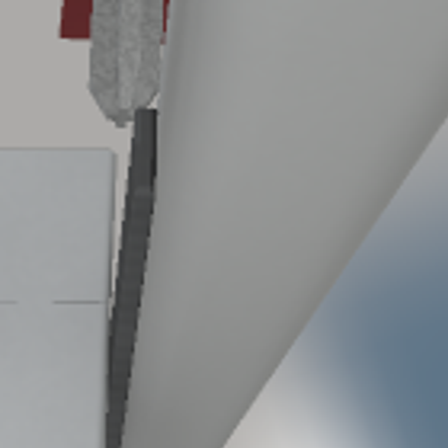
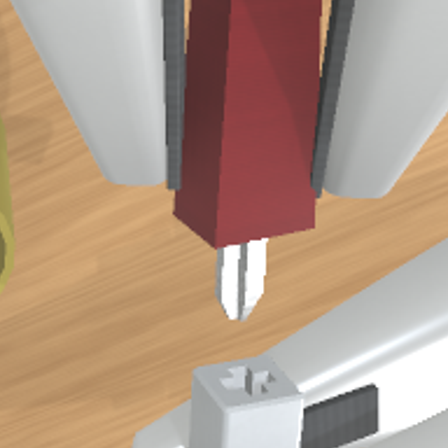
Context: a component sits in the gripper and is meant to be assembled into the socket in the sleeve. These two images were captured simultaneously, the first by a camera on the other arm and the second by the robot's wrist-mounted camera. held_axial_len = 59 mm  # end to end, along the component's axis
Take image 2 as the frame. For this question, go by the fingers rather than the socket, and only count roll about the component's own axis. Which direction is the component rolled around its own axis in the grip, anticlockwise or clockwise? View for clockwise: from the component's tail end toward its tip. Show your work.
Across its tip, its midline runs from [228, 318] to [246, 314]
Square in the fingers, that would run from [227, 315] to [248, 317]
So it's rolled about 31° anticlockwise
So: Anticlockwise
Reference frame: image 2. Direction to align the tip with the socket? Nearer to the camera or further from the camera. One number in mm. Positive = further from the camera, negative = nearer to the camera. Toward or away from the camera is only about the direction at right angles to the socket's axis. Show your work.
Image 2: tip at [237, 316], socket at [248, 380]
Image 1: tip at [123, 118], socket at [49, 185]
Let g be the gap along the axis, d the offset away from image 2's camera, and s the offset to the right in image 2
s ≈ -1.5 mm
In image 2 it looks 6.5 mm out along the axis: 0.85 g + 0.52 d = 6.5
In image 1 it looks 4.8 mm across the axis (right is positive): 0.88 d - 0.47 s = 4.8
Solving: g = 4.8 mm, d = 4.7 mm
So: -4.7
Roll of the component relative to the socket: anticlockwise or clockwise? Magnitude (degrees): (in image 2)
Anticlockwise, 5°
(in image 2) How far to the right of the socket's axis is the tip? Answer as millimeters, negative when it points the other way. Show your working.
Tip at [237, 316], socket at [248, 380]
Gap along the axis ≈ 4.8 mm
Pushed straight in, it lands at [235, 356]
Its miss has a component of 14.7 px to the left
Scale that way ≈ 9.73 px/mm
Offset = 14.7 / 9.73 = 1.5 mm
So: -1.5
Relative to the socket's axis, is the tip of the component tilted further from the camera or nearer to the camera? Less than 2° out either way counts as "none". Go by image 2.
none
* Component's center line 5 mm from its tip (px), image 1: [125, 56]
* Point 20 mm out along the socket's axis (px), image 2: [262, 197]
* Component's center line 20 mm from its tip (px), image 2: [248, 130]
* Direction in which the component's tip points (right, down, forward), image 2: [0.00, 0.85, 0.53]
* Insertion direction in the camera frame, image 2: [-0.01, 0.85, 0.53]
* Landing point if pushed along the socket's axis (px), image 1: [120, 179]
